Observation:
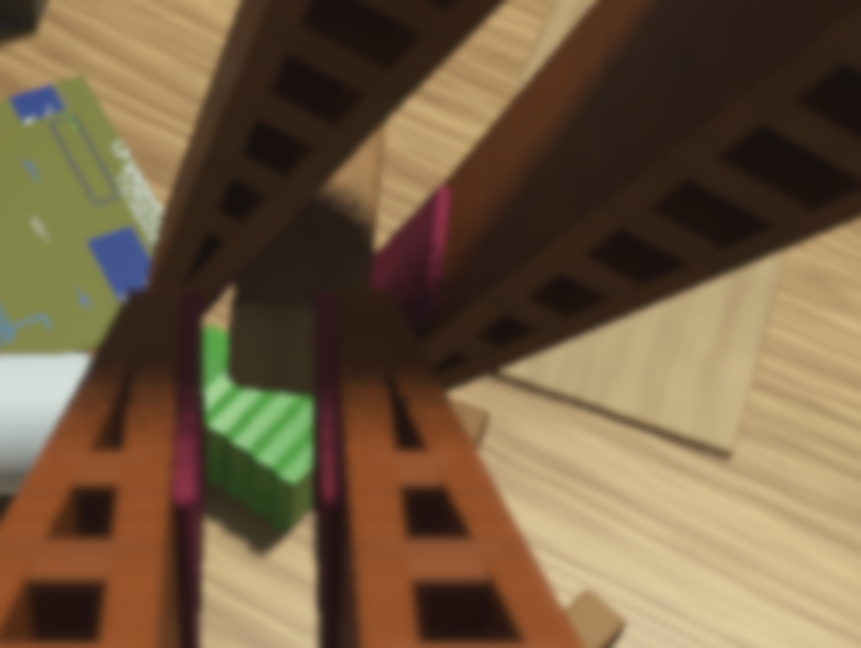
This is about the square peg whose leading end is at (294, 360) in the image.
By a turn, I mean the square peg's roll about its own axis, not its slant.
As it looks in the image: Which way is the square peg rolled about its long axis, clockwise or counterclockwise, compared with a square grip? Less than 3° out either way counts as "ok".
counterclockwise

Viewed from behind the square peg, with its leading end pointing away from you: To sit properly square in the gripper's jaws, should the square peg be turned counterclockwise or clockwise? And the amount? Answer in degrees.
25.6° counterclockwise

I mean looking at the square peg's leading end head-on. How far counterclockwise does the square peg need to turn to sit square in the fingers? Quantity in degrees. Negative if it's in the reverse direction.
-25.6

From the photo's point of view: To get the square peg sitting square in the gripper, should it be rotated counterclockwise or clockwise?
clockwise
